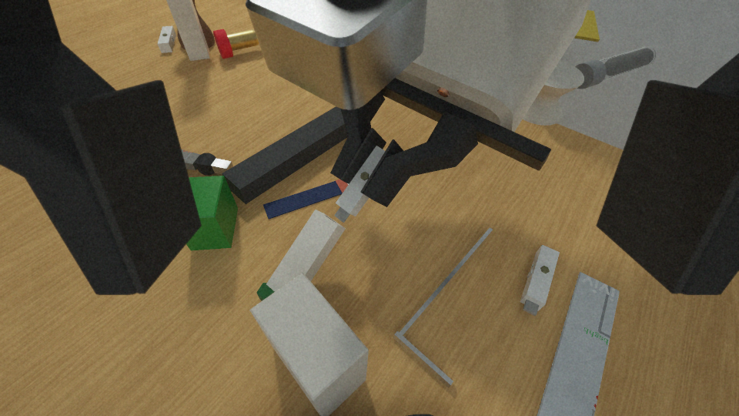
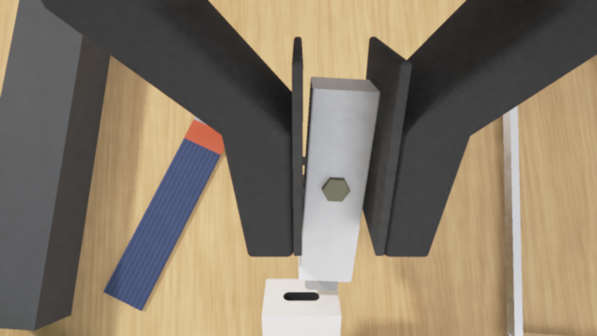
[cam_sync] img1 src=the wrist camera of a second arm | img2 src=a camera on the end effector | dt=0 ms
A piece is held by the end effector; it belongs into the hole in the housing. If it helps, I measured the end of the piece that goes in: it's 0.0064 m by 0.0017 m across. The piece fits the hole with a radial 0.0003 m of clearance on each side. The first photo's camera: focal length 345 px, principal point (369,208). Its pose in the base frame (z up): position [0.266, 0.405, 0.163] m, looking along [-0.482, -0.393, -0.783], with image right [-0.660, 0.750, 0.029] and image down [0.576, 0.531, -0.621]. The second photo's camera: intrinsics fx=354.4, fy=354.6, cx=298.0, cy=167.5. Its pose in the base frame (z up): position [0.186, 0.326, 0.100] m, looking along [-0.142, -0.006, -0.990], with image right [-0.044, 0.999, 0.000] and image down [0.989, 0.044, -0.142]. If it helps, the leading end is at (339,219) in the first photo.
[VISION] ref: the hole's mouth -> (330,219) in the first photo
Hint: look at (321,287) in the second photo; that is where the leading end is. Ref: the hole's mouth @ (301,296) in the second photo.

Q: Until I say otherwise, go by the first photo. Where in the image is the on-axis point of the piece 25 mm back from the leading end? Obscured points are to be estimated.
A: (369,176)
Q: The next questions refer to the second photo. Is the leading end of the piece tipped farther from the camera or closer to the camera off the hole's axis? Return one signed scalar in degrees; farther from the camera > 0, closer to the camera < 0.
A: 1
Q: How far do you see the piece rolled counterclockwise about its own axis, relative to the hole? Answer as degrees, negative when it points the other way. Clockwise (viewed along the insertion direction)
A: 0
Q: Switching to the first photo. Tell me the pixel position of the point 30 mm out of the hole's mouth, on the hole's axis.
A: (364,167)
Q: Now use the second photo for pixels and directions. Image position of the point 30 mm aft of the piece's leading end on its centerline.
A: (337,141)
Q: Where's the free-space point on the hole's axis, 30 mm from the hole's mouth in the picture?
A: (301,152)
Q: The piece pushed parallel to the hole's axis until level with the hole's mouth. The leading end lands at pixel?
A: (320,296)
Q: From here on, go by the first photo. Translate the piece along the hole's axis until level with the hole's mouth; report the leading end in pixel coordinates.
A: (336,223)
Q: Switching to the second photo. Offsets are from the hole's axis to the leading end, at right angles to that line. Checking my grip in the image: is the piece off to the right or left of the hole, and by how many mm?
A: Right, 4 mm
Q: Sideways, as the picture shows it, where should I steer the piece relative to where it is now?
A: Further left
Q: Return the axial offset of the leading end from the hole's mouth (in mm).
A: 2 mm
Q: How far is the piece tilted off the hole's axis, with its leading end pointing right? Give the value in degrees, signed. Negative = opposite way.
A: -3
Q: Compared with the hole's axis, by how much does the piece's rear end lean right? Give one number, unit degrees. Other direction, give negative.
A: 3
